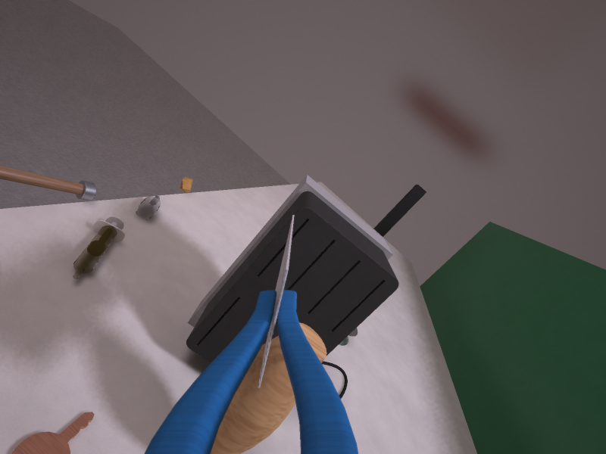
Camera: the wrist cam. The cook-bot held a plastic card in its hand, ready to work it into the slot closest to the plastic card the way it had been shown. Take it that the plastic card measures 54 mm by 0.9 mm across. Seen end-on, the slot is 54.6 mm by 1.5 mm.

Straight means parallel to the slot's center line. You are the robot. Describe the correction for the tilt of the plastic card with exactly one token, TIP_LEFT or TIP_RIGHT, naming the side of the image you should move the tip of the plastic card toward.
TIP_RIGHT

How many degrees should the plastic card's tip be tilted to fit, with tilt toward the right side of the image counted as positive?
2°

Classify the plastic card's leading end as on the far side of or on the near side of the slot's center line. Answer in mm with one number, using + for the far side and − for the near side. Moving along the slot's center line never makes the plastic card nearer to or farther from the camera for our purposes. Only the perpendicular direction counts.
-1

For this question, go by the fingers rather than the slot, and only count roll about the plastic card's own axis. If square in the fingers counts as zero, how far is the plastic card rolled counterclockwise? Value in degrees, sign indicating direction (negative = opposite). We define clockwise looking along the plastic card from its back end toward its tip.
-13

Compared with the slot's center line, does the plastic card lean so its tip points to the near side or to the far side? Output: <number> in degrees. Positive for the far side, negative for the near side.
+3

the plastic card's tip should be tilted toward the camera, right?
yes

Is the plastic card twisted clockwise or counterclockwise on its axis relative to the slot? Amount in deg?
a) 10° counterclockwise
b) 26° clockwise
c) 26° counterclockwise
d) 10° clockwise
c

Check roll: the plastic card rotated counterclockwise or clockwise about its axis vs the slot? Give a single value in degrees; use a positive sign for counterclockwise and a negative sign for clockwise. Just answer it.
+26

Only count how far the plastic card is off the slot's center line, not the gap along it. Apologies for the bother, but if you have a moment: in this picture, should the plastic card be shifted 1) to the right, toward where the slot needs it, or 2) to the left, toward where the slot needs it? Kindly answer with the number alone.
2

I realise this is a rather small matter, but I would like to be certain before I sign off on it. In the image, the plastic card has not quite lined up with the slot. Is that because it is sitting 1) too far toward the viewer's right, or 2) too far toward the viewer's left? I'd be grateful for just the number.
1

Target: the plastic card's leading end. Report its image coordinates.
(284, 254)

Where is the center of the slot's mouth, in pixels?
(282, 248)

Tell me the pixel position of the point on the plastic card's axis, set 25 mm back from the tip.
(281, 270)

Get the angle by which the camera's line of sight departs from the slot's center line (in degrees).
23°

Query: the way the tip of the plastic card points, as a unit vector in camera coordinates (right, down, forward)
[0.00, -0.27, 0.96]

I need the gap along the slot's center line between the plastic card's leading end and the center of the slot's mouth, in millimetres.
11 mm

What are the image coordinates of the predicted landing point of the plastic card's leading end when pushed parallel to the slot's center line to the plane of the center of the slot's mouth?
(285, 248)

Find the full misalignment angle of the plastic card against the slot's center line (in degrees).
3°
